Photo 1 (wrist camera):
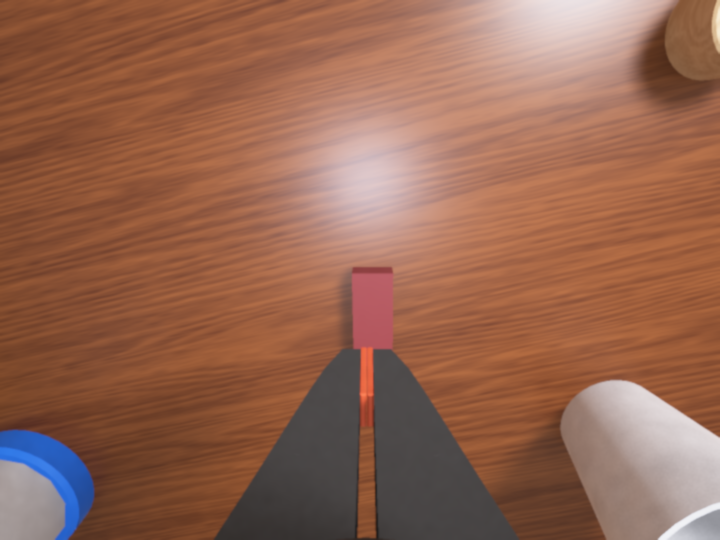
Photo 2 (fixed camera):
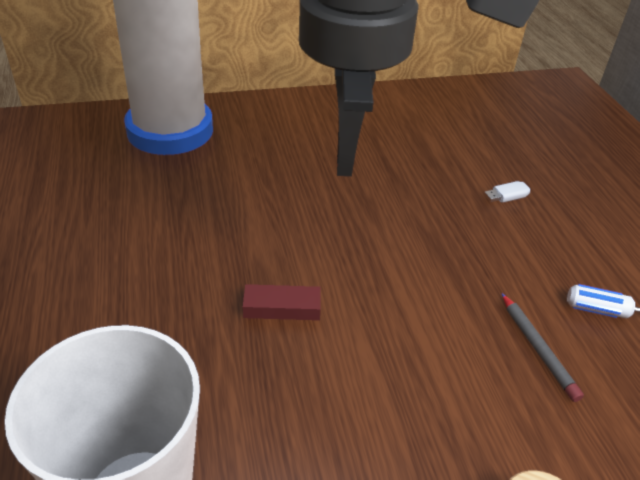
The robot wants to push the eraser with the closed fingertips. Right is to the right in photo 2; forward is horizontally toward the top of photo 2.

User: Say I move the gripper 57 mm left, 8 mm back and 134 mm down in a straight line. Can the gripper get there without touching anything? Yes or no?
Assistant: No
